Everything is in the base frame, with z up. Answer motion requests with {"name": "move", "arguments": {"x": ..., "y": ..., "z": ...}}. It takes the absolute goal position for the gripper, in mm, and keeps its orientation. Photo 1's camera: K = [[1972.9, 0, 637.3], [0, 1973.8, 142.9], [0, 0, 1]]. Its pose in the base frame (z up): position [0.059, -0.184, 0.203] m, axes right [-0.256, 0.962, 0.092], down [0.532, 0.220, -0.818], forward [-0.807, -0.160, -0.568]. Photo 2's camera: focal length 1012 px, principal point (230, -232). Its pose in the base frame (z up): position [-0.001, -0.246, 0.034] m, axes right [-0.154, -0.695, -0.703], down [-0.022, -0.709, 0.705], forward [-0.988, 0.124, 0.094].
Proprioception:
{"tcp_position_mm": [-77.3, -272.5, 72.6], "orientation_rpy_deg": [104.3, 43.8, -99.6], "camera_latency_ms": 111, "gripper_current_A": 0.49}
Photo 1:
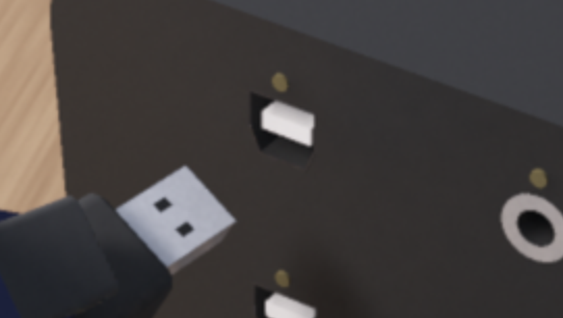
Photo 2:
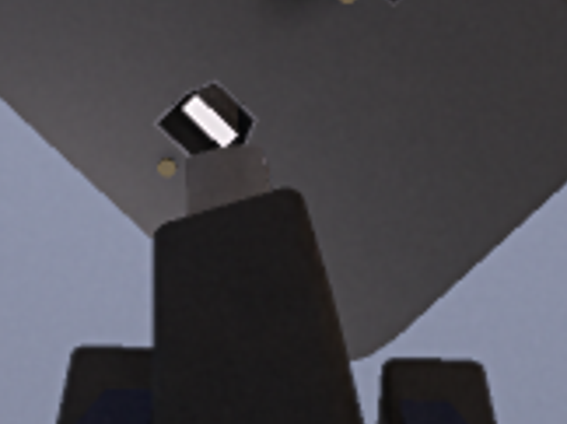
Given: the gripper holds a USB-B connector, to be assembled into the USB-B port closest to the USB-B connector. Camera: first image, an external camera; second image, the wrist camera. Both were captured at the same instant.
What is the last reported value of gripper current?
0.49 A

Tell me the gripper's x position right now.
-77.3 mm

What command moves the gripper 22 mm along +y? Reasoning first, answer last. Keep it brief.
Now at [-77.3, -272.5, 72.6]
Move by [0.0, 22.0, 0.0]
x: -77.3 + 0.0 = -77.3
y: -272.5 + 22.0 = -250.5
z: 72.6 + 0.0 = 72.6
=> {"name": "move", "arguments": {"x": -77.3, "y": -250.5, "z": 72.6}}
